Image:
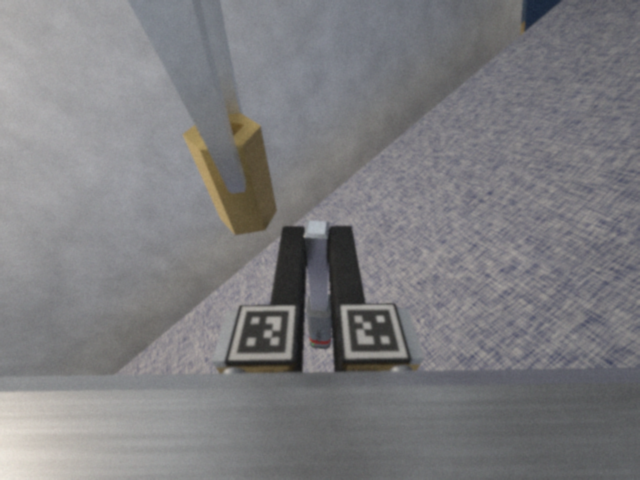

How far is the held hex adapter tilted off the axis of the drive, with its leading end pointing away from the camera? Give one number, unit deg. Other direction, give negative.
2.1
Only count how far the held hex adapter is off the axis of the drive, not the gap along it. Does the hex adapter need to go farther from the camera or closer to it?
Closer to the camera, by 10.2 mm.
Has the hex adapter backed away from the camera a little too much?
Yes
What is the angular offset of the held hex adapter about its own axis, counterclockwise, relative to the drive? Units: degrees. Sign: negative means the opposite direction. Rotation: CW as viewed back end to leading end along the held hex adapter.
-11.6
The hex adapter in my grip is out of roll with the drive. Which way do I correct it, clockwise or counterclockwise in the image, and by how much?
Counterclockwise, by 11.6°.
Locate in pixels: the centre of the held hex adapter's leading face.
(249, 215)
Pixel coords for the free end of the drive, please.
(317, 227)
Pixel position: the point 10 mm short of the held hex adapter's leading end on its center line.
(243, 196)
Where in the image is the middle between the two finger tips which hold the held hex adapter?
(241, 168)
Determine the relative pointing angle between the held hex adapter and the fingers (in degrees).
3.6
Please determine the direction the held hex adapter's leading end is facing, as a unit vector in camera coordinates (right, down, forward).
[0.01, 0.63, 0.78]
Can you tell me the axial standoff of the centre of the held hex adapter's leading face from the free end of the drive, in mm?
2.8
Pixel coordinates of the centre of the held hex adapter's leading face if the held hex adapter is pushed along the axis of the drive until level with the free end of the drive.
(251, 220)
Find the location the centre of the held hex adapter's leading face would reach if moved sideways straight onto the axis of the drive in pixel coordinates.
(316, 222)
